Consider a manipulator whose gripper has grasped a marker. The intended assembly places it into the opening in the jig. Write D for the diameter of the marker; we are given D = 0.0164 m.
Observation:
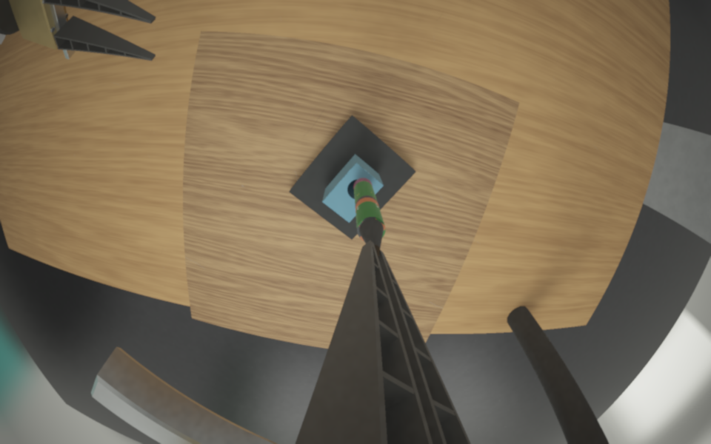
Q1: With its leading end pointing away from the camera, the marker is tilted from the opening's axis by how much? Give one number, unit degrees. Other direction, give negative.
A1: 2
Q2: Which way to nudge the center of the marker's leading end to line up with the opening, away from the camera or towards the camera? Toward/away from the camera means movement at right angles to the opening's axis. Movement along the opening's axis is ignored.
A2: Away
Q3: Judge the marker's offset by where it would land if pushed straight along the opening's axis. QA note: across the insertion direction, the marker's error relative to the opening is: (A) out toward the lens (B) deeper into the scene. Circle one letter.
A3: A
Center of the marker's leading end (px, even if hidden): (362, 186)
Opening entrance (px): (358, 189)
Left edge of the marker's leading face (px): (354, 187)
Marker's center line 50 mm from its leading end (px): (366, 203)
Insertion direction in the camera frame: [-0.03, -0.40, 0.92]
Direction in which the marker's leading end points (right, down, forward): [-0.03, -0.37, 0.93]
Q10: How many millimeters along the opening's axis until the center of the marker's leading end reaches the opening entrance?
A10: Can't tell exactly from this far: about 0 to 8 mm. A closer look would settle it.
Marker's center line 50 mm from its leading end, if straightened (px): (366, 205)
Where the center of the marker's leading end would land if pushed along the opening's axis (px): (362, 186)
